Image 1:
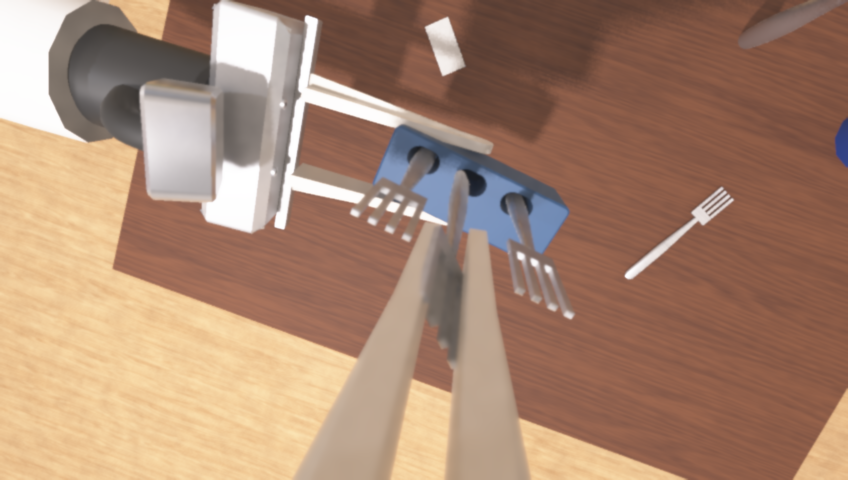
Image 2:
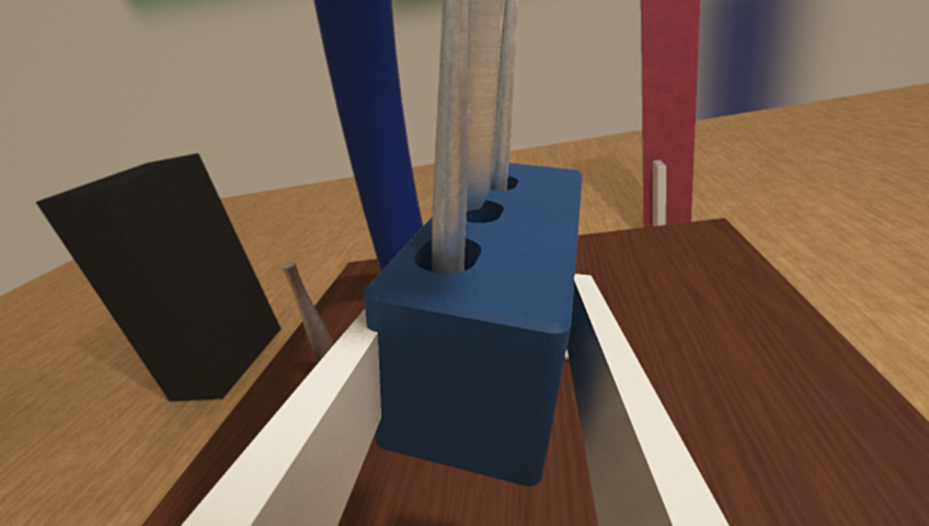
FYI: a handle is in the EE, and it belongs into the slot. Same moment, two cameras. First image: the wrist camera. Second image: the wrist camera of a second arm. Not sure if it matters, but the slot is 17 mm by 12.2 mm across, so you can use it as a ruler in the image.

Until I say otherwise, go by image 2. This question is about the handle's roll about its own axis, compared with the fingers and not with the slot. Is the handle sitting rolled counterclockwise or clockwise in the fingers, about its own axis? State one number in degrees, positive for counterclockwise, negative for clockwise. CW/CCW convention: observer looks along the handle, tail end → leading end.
+31
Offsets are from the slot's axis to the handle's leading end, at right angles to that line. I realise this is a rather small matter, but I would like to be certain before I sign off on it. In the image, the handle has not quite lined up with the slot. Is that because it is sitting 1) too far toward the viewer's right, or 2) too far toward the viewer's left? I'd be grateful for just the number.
2
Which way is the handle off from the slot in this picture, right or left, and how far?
Left, 2 mm
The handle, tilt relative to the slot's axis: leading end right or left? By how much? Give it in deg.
0°
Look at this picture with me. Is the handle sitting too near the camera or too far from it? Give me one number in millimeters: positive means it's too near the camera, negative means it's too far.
+4 mm
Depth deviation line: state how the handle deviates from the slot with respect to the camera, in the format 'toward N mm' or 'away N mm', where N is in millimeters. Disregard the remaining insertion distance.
toward 4 mm
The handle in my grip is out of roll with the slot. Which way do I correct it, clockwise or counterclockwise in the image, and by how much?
Counterclockwise, by 41°.
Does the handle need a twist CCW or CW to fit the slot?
It needs a 41° twist CCW.
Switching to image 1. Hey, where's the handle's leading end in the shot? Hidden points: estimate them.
x=462, y=178
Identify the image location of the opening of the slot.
x=470, y=183
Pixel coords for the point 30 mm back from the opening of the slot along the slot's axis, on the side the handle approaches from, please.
x=468, y=200
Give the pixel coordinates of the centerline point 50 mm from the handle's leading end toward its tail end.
x=457, y=209
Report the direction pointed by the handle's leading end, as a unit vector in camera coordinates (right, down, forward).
[0.13, -0.38, 0.92]
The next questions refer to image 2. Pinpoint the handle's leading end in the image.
x=470, y=207
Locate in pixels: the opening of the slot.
x=478, y=210
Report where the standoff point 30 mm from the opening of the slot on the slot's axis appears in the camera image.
x=485, y=82
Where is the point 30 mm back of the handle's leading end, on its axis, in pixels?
x=477, y=72
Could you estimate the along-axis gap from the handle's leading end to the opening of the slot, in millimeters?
2 mm
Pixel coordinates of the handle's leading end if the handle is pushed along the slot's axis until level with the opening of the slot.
x=469, y=216
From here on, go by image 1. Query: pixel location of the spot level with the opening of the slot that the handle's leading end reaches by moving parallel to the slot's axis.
x=462, y=177
